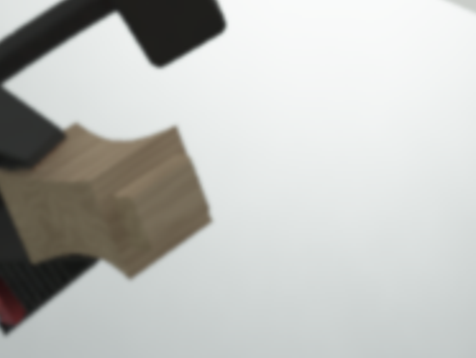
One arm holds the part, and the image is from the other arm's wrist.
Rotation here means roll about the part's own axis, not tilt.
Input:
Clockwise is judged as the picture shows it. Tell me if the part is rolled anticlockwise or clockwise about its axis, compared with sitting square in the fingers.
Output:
clockwise
